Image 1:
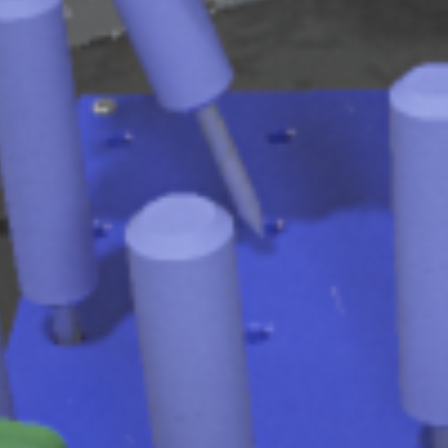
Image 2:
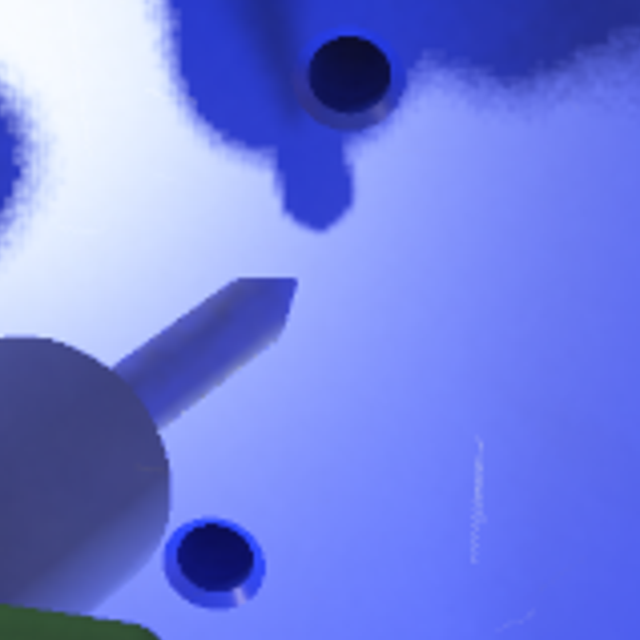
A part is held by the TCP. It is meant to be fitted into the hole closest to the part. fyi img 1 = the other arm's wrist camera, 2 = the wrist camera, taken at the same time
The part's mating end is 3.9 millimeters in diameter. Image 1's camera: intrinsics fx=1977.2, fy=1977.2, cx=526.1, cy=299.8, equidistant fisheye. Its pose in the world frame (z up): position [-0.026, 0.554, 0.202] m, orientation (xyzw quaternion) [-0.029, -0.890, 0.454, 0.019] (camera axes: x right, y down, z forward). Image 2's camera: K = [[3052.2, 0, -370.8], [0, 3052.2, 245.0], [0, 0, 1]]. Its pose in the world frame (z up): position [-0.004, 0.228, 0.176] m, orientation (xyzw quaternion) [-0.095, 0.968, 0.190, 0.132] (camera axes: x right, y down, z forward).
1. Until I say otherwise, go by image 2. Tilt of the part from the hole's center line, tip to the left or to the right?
Right
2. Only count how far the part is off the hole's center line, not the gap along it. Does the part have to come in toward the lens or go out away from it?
in
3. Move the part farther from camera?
No
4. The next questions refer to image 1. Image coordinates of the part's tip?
(261, 237)
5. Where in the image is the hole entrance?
(267, 226)
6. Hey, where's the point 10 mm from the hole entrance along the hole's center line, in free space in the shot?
(263, 176)
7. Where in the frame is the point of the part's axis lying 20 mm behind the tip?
(217, 137)
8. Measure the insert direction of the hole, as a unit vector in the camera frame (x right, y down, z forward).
[-0.01, 0.81, 0.59]
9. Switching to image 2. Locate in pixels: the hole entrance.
(348, 79)
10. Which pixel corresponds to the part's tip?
(292, 282)
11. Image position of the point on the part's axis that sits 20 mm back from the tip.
(133, 400)
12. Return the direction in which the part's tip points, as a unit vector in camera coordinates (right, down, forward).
[0.55, -0.27, 0.79]
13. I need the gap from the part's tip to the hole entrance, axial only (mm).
5 mm
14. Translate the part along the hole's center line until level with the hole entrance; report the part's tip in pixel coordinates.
(301, 251)
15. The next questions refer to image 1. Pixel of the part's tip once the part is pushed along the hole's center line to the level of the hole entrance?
(263, 260)
